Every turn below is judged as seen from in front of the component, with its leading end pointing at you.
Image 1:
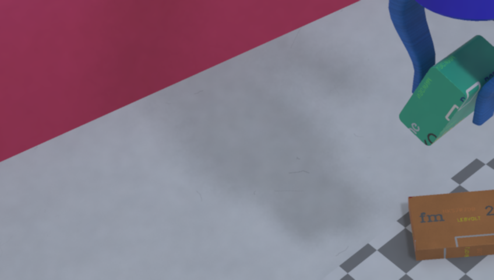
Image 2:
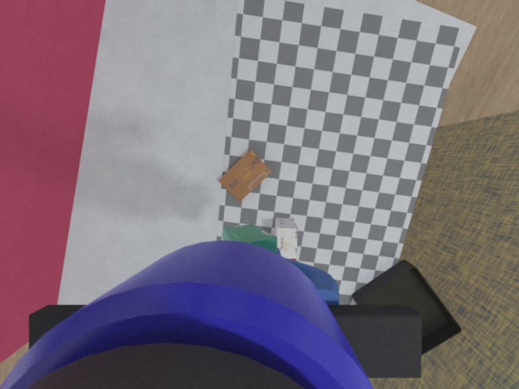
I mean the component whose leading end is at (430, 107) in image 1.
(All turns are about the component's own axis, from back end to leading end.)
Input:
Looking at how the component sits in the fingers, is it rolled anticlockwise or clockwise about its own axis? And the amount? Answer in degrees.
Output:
22.4 deg clockwise
